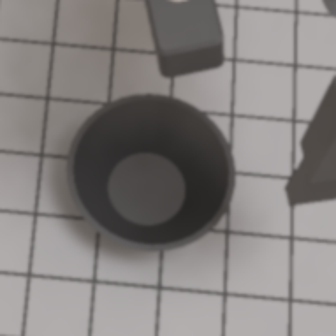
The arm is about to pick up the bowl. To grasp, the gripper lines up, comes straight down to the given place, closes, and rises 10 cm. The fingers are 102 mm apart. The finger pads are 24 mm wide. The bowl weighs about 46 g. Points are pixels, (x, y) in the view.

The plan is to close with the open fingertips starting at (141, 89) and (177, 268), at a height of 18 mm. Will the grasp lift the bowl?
Yes
